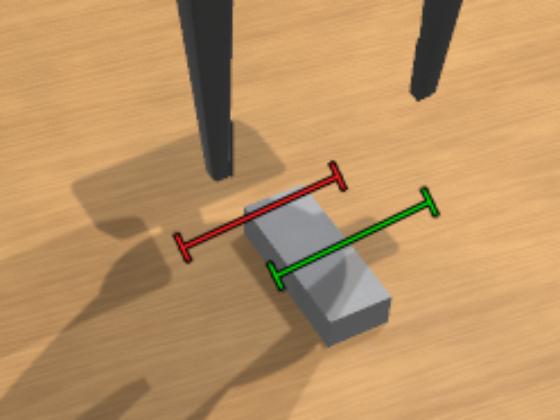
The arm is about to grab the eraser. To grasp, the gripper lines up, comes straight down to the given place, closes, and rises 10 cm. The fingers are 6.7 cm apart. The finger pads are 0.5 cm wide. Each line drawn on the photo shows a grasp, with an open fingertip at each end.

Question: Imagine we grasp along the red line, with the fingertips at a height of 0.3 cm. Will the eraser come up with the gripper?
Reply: No
